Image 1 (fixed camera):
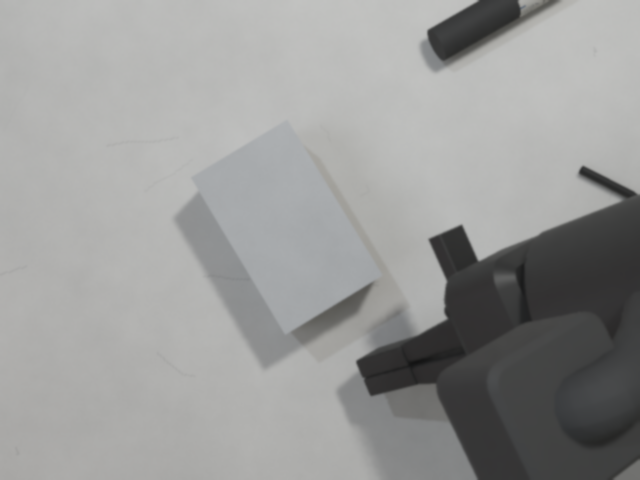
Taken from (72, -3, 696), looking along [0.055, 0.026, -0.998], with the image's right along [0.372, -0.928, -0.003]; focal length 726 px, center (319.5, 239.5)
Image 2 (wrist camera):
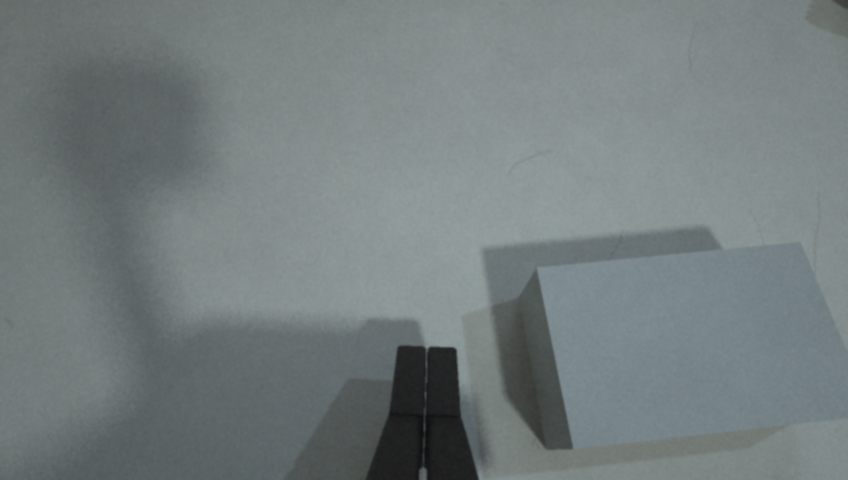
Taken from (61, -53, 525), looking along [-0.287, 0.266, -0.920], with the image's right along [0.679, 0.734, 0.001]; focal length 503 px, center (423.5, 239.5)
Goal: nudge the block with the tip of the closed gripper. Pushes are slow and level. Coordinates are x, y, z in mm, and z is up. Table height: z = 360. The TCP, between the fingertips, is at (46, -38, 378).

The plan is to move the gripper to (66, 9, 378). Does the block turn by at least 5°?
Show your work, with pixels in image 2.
The push goes from (426, 371) to (590, 313).
In image 2, it goes mostly right.
The center of mass is at (670, 347). Projected to the push's height, it's at (676, 345).
The push's line passes above the center of mass.
Pushing right, above the center of mass, turns it clockwise.
Answer: Yes

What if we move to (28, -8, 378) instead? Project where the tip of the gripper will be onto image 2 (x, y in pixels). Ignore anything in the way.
(459, 259)
